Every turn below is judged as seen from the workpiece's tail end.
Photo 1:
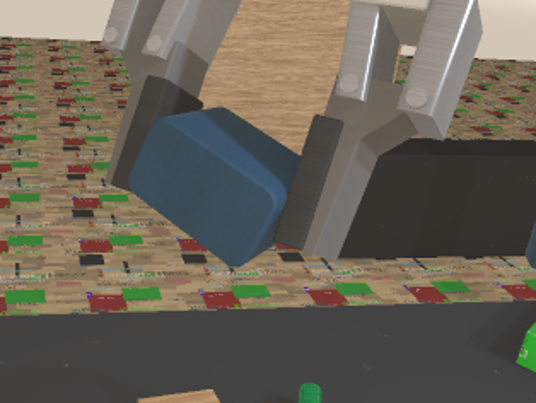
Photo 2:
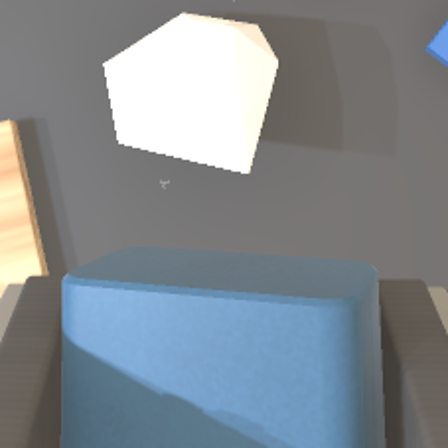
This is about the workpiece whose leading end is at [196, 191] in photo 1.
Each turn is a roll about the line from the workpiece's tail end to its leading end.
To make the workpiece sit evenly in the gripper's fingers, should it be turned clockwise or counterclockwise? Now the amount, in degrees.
clockwise, 18°
